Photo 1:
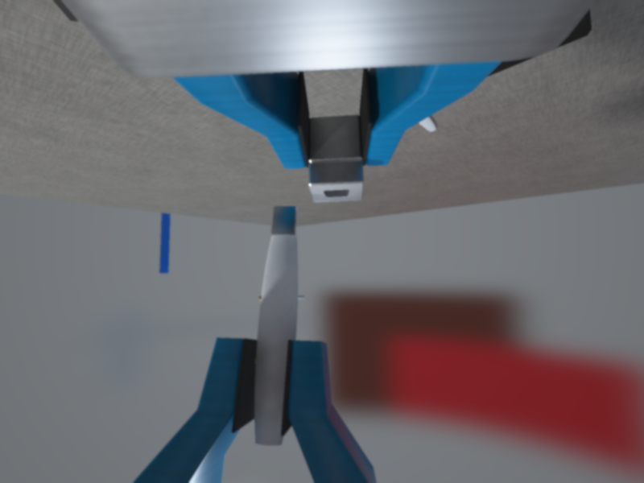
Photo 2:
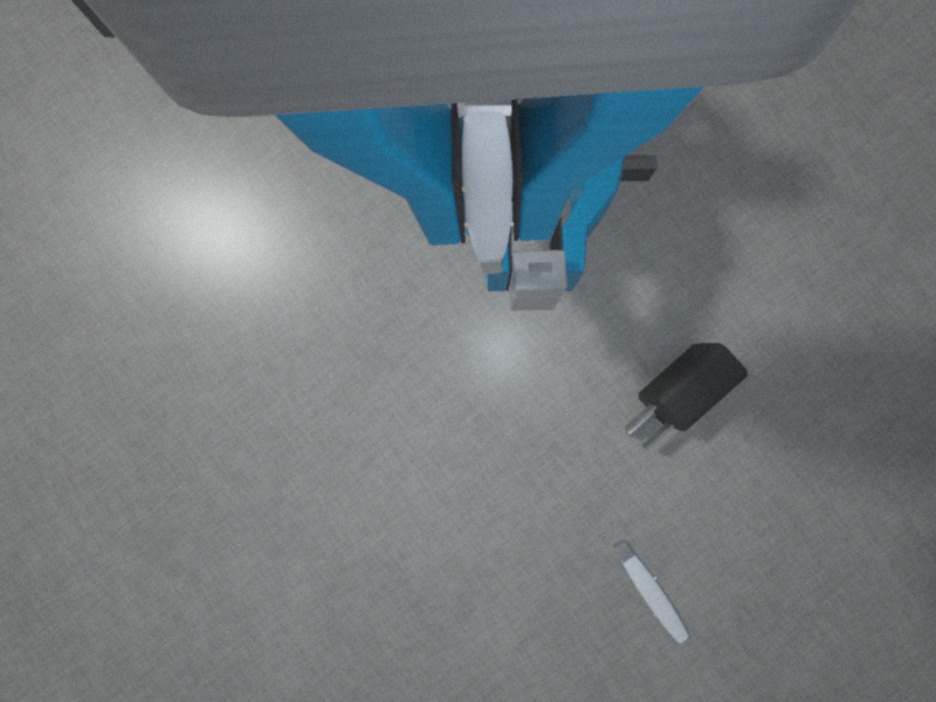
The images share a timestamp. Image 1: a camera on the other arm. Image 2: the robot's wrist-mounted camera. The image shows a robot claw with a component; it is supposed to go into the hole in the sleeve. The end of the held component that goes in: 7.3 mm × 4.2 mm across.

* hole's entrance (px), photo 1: (336, 193)
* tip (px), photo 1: (286, 208)
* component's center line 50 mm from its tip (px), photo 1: (272, 388)
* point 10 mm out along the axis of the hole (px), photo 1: (337, 224)
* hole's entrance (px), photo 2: (540, 269)
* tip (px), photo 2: (491, 267)
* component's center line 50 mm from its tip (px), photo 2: (486, 165)
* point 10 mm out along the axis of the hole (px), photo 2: (545, 256)
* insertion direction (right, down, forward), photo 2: [0.02, 0.21, 0.98]
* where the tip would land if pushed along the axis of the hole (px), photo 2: (490, 272)
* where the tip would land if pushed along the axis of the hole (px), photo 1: (286, 196)

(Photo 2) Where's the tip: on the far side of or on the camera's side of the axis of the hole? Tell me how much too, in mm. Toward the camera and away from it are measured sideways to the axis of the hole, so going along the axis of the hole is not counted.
camera's side, 4.4 mm

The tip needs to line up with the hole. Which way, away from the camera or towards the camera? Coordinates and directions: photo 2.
away

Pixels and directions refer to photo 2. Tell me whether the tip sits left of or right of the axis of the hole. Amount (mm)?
left, 15.0 mm

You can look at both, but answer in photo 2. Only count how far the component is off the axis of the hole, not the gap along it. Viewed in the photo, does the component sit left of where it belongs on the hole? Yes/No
Yes

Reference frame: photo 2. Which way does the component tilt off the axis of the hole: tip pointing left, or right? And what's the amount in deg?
right, 2.5°

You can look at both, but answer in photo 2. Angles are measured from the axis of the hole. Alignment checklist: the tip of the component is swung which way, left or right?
right

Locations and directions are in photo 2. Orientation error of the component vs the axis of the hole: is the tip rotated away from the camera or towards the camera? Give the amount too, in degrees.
away, 0.6°
